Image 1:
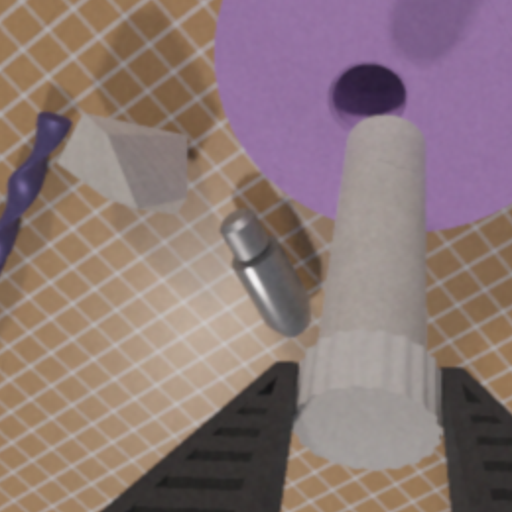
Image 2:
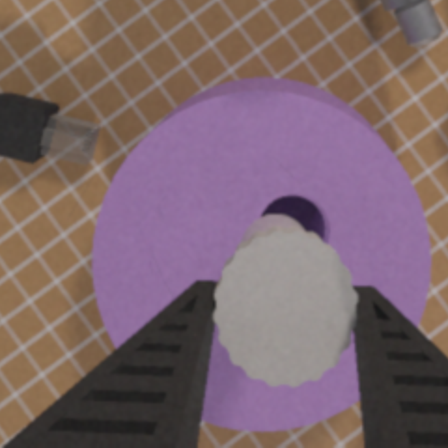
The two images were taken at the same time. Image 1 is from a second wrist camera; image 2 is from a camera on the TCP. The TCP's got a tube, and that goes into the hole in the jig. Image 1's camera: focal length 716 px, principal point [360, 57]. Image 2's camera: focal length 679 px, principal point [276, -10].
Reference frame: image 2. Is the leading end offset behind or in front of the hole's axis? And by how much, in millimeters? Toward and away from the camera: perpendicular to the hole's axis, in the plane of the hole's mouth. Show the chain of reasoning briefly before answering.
Image 2: leading end at [275, 251], hole at [291, 230]
Image 1: leading end at [386, 144], hole at [369, 100]
Let g be the gap along the axis, d the offset away from image 2's camera, and s the offset to the right in image 2
s ≈ -4.5 mm
In image 2 it looks 4.7 mm out along the axis: 0.32 g + 0.95 d + 0.03 s = 4.7
In image 1 it looks 9.3 mm out along the axis: 0.39 g - 0.91 d + 0.11 s = 9.3
Solving: g = 20.7 mm, d = -1.9 mm
=> 1.9 mm in front
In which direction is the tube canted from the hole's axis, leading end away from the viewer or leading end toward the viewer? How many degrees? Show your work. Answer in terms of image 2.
Leading end at [275, 251]
50 mm back along its center line: [282, 289]
If it were straight, that would be at [273, 359]
The difference has a component of 66.7 px toward the viewer
At about 5.87 px/mm, that's 66.7 / 5.87 = 11.4 mm
Its rear end leans asin(11.4 / 50) = 13° that way, so its leading end points away from the viewer
=> 13° away
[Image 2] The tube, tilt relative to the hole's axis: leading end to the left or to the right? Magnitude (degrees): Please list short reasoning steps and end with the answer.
Leading end at [275, 251]
50 mm back along its center line: [282, 289]
If it were straight, that would be at [273, 359]
The difference has a component of 10.4 px to the right
At about 5.83 px/mm, that's 10.4 / 5.83 = 1.8 mm
Its rear end leans asin(1.8 / 50) = 2° that way, so its leading end points to the left
=> 2° left
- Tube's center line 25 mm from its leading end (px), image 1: [380, 227]
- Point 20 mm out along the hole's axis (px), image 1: [366, 135]
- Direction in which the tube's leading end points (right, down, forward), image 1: [0.08, -0.54, 0.84]
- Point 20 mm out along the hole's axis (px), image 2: [293, 257]
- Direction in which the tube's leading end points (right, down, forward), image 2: [-0.03, 0.24, 0.97]
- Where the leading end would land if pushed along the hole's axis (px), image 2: [275, 223]
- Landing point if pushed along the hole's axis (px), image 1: [387, 106]
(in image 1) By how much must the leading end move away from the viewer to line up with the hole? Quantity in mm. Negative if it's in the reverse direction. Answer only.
-1.4
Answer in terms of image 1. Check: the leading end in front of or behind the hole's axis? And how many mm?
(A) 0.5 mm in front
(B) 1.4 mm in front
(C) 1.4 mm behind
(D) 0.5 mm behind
C
